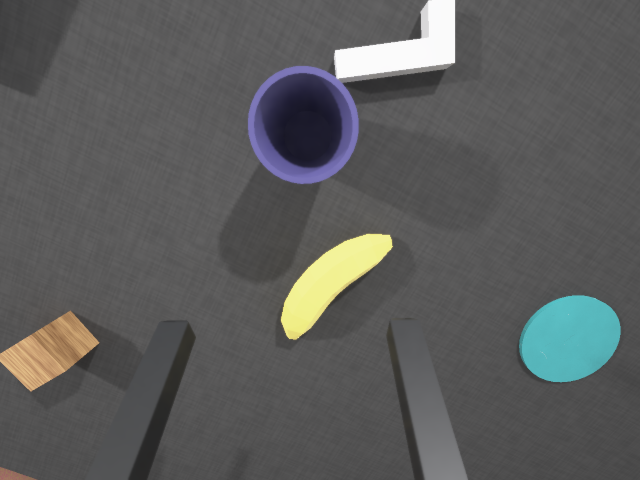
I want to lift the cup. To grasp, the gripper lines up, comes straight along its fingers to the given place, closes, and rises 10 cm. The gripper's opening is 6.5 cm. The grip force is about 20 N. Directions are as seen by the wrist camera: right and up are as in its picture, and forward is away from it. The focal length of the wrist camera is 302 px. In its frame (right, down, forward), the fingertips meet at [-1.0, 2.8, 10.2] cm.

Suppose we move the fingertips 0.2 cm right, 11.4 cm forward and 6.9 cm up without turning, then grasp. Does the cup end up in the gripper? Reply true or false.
false

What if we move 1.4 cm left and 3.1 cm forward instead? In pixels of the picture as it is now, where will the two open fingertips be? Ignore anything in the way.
[190, 305] and [338, 304]

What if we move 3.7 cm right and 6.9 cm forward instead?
[310, 290] and [425, 289]

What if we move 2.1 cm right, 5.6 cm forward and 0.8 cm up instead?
[278, 278] and [403, 277]

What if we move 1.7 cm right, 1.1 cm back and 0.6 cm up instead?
[234, 316] and [451, 314]

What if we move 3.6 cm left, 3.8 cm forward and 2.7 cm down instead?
[149, 361] and [290, 359]

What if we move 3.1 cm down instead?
[194, 418] and [387, 416]

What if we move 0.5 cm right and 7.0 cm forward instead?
[254, 290] and [368, 289]

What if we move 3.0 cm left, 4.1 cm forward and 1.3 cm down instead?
[166, 328] and [303, 327]
